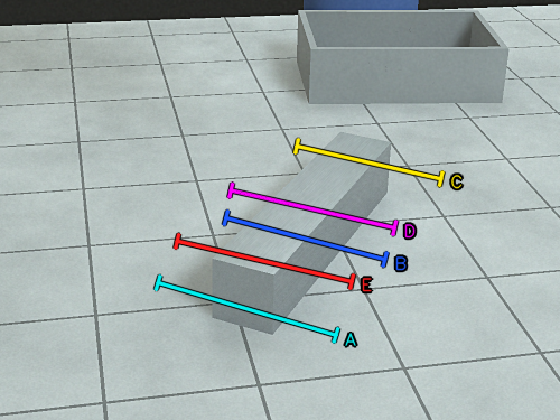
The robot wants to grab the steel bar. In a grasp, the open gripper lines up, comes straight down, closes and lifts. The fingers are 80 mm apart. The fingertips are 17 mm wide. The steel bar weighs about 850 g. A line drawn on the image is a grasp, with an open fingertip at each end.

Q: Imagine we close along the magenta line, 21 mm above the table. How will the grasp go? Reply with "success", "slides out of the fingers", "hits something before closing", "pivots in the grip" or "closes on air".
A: success
